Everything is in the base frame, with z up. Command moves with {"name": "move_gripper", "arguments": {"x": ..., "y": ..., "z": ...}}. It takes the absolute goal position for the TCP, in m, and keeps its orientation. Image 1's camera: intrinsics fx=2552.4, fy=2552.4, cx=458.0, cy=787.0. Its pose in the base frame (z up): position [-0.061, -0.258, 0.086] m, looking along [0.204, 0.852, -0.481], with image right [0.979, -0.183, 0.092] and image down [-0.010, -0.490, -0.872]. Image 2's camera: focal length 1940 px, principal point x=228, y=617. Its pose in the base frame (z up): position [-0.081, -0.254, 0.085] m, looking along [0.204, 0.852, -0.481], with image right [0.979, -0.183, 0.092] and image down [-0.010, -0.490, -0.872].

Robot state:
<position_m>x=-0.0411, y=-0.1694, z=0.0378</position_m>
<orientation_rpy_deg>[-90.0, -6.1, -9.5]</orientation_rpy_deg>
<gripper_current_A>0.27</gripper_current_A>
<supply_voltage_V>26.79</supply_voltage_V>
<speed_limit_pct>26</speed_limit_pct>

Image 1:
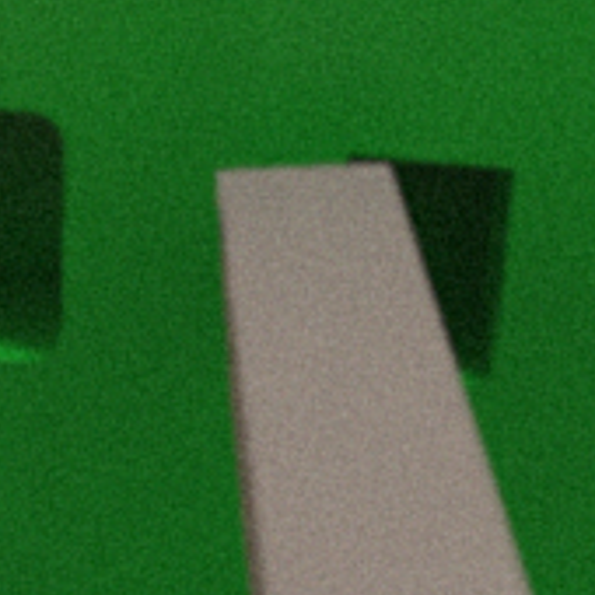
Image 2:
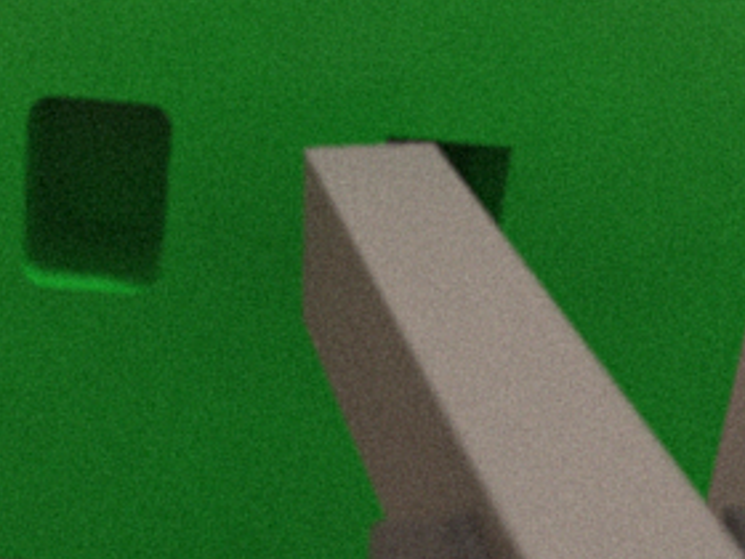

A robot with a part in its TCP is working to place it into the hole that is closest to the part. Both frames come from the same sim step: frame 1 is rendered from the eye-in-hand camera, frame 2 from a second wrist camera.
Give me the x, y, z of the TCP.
x=-0.0411, y=-0.1694, z=0.0378
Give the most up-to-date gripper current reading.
0.27 A
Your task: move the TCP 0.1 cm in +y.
{"name": "move_gripper", "arguments": {"x": -0.0411, "y": -0.1684, "z": 0.0378}}
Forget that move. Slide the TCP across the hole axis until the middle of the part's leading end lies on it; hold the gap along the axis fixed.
{"name": "move_gripper", "arguments": {"x": -0.0340, "y": -0.1706, "z": 0.0358}}
